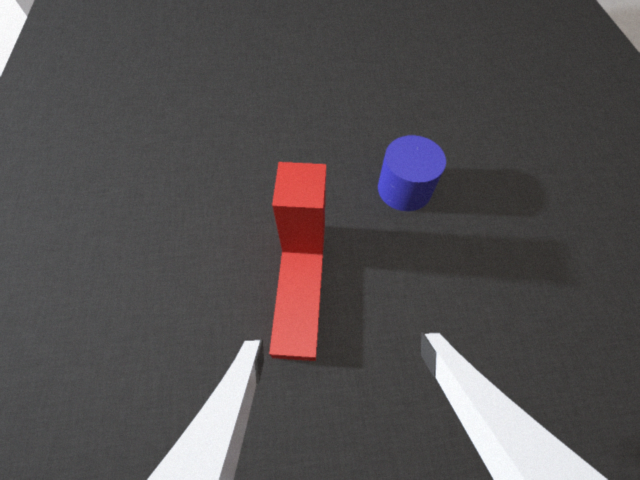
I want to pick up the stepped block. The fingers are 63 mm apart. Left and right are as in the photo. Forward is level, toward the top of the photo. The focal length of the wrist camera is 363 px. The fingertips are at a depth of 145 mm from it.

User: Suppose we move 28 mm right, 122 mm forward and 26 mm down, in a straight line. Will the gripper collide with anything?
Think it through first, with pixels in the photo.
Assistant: Path of the gripper's tip: (342, 346) to (380, 154)
Height above the table: 81 mm to 55 mm
After 76 mm, a finger hits the stepped block at (308, 207).
Answer: Yes.
